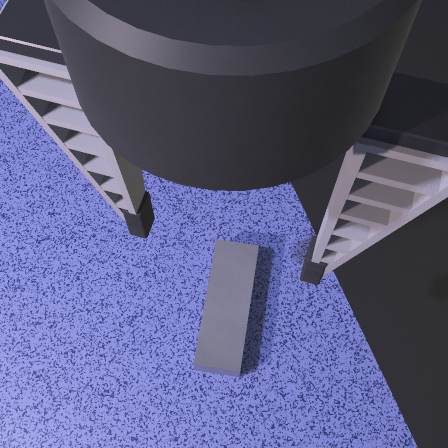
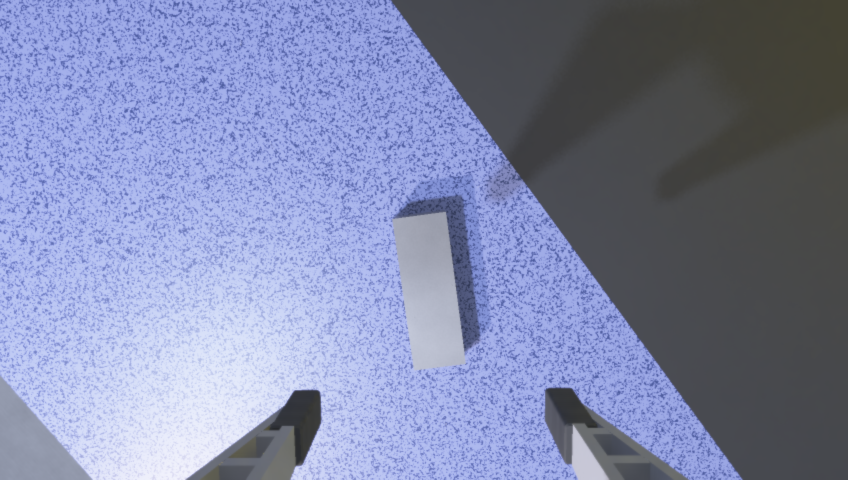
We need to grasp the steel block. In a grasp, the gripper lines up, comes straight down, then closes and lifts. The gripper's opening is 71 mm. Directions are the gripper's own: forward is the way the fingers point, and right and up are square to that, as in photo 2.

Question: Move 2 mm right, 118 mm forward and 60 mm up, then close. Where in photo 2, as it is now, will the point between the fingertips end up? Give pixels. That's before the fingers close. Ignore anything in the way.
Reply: [433, 200]

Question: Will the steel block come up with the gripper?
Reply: No

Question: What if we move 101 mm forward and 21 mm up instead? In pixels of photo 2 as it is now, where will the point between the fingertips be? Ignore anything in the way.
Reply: [431, 277]

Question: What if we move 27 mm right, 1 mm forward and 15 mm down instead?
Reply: [518, 449]

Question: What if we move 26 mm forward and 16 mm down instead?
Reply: [432, 415]

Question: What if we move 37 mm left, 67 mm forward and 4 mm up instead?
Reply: [350, 332]
